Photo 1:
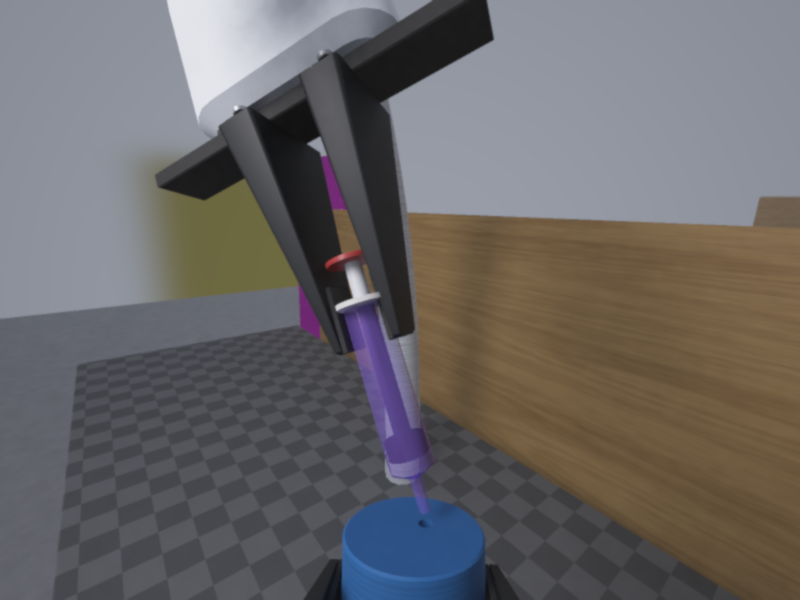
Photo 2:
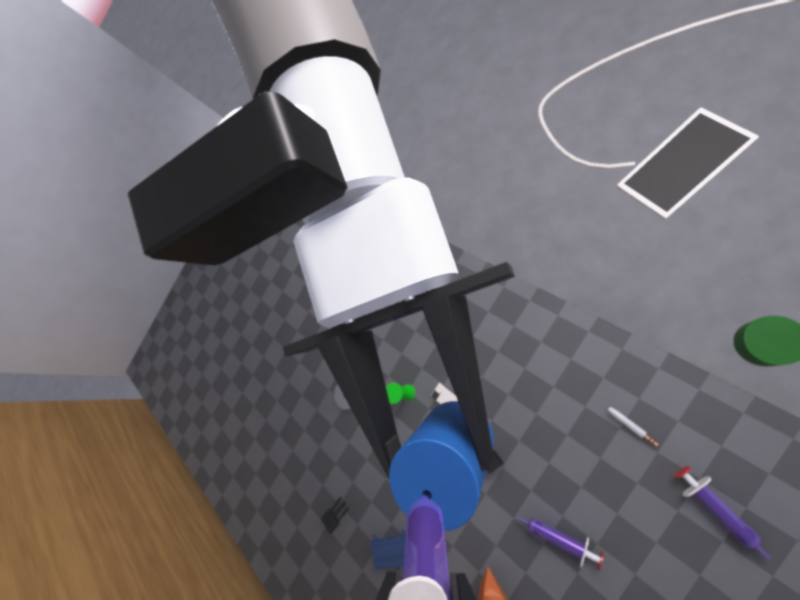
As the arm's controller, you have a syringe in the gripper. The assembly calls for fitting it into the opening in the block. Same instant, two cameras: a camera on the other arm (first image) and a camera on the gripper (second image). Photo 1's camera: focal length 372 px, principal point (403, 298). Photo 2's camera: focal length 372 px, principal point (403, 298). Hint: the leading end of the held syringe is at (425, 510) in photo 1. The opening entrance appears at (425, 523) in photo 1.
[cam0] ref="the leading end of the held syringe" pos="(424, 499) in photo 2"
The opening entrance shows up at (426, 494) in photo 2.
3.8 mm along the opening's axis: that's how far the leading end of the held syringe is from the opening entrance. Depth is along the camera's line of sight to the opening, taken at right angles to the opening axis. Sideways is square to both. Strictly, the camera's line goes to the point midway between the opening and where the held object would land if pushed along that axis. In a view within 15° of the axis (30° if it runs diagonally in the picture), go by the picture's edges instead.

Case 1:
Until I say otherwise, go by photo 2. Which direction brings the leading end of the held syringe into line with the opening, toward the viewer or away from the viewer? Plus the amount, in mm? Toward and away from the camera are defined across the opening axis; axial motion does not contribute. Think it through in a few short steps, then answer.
Photo 2: tip at (424, 499), opening at (426, 494)
Photo 1: tip at (425, 510), opening at (425, 523)
Let g be the gap along the axis, d the offset away from photo 2's camera, and s the offset to the right in photo 2
s ≈ 0.0 mm
In photo 2 it looks 2.1 mm out along the axis: 0.57 g + 0.82 d = 2.1
In photo 1 it looks 3.3 mm out along the axis: 0.88 g + 0.34 d + 0.33 s = 3.3
Solving: g = 3.8 mm, d = -0.1 mm
Answer: 0.1 mm away
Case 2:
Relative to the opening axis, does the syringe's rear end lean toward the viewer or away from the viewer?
Toward
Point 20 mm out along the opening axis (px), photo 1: (426, 457)
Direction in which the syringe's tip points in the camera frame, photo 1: [0.29, 0.95, -0.10]
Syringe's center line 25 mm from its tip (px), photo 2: (425, 534)
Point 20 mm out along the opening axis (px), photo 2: (412, 521)
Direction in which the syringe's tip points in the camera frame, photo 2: [0.05, 0.01, 1.00]
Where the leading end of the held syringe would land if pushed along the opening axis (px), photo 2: (426, 494)
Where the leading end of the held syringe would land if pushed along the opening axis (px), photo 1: (425, 523)
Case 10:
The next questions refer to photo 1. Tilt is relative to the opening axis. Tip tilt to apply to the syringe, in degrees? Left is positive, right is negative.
+18°
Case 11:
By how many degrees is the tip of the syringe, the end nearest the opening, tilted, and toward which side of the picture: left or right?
18° to the right
